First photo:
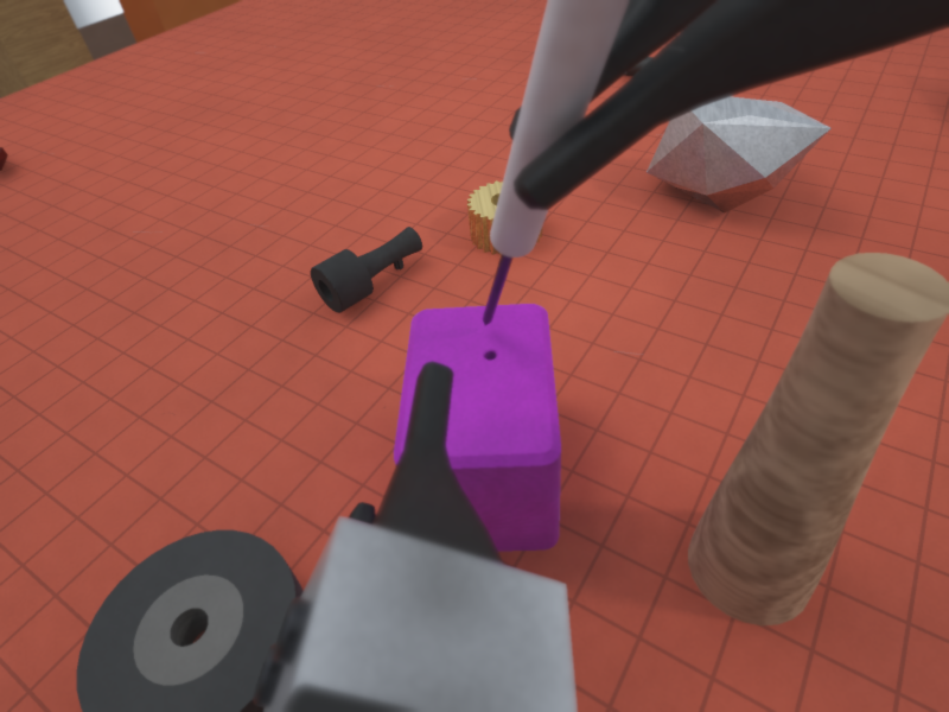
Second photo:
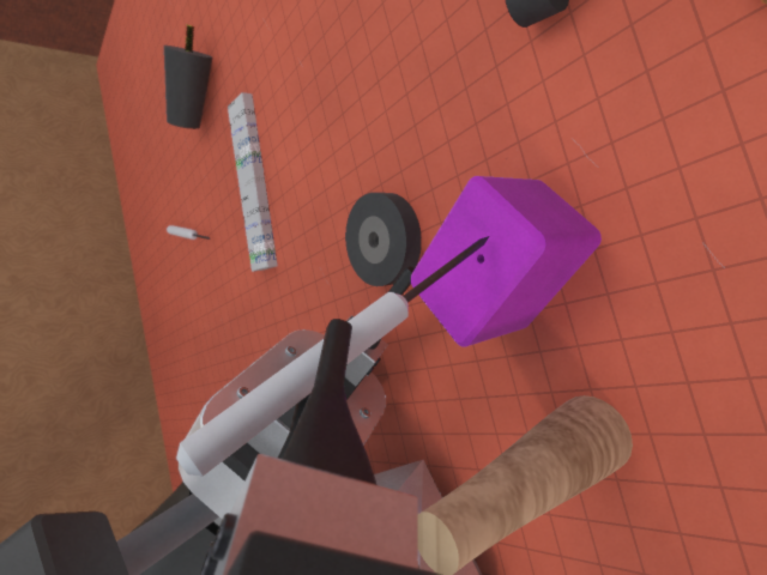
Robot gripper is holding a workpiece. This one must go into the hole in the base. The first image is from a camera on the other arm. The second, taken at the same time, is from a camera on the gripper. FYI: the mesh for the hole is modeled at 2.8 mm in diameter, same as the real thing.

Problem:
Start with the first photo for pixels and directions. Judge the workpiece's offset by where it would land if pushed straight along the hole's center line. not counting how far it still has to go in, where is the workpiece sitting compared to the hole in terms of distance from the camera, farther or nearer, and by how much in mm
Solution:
farther, 8.0 mm

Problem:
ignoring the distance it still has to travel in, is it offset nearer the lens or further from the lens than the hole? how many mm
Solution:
further from the lens, 8.0 mm

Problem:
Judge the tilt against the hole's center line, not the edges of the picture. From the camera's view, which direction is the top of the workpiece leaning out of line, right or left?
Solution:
Right

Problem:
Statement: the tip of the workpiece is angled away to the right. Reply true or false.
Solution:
false

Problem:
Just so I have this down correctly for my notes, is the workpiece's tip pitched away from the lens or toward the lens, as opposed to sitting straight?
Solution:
Away
